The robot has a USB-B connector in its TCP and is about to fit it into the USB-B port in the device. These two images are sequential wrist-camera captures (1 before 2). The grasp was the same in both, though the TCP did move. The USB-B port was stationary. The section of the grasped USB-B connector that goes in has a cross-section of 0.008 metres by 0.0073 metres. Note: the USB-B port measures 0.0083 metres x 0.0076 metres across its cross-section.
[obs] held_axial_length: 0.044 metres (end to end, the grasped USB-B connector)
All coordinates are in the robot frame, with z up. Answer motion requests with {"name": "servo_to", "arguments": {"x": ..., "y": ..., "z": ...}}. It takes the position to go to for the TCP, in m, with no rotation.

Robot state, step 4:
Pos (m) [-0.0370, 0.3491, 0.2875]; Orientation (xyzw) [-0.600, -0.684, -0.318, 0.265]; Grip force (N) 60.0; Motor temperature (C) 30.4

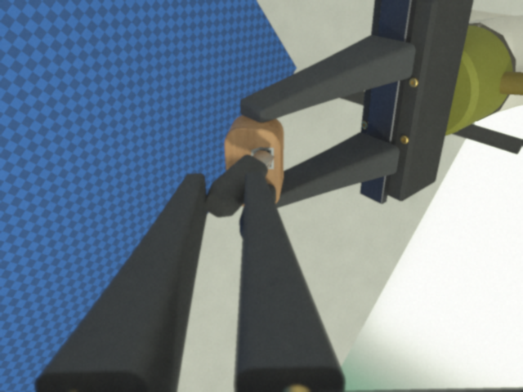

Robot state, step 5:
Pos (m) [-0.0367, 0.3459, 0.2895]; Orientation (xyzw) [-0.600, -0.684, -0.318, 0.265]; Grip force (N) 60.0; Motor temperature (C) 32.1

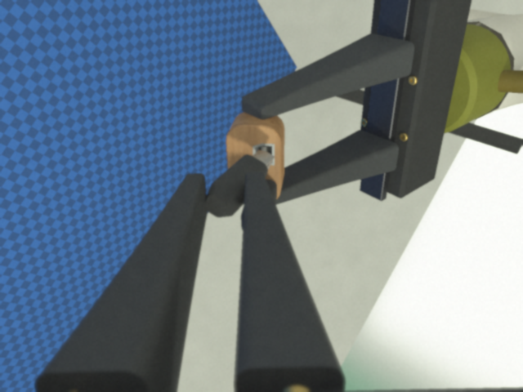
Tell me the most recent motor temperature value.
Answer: 32.1 C
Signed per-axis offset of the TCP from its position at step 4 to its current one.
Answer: [0.0003, -0.0032, 0.0020]
